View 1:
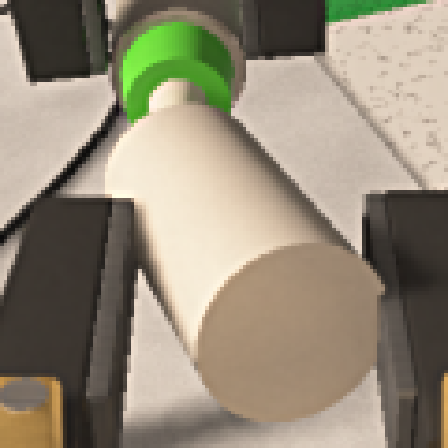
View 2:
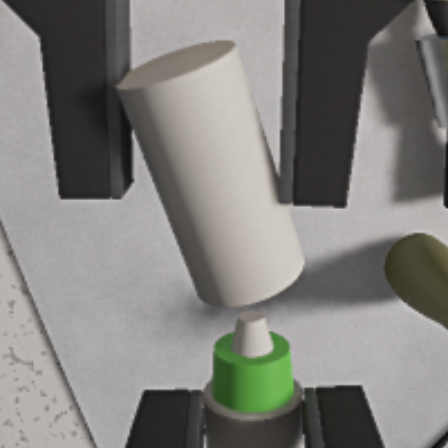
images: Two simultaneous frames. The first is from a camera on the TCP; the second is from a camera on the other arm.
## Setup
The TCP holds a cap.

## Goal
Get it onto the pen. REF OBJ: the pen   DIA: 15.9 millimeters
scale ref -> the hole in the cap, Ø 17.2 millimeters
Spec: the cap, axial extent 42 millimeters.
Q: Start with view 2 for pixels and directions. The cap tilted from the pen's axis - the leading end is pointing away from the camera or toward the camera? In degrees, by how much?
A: Away, 6.3°
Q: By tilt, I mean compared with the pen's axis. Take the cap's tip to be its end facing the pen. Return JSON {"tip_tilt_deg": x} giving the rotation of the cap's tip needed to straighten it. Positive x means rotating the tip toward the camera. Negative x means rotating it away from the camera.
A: {"tip_tilt_deg": 6.3}
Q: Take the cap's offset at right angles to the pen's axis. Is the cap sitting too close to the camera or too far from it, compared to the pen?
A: Too far
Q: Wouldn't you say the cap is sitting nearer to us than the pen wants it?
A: No
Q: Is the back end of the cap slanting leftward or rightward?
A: It slants leftward.
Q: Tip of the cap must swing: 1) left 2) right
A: 1
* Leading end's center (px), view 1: x=182, y=178
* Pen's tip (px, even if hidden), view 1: x=178, y=128
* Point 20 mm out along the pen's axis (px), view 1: x=180, y=210
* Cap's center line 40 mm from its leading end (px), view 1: x=288, y=327
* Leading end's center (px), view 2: x=250, y=275
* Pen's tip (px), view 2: x=251, y=316
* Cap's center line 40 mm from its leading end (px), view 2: x=178, y=73
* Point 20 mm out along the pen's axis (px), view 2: x=248, y=212
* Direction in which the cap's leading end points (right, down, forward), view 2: [0.30, 0.78, 0.54]
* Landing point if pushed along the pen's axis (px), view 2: x=251, y=307
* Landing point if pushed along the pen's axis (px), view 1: x=181, y=153
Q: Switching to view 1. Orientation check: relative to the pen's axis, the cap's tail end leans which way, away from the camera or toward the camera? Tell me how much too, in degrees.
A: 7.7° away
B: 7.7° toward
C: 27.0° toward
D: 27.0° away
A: B
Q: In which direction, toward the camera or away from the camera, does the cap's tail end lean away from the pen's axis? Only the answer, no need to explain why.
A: Toward
